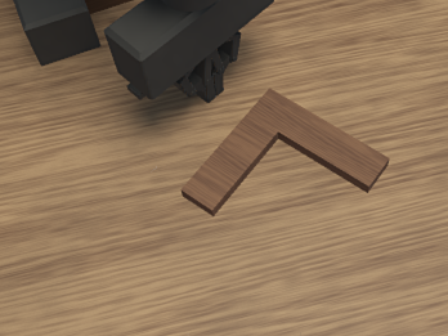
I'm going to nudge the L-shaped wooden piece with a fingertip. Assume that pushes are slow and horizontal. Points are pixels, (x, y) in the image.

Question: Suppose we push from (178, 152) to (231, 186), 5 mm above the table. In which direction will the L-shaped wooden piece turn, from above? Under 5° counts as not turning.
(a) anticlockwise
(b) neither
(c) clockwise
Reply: a
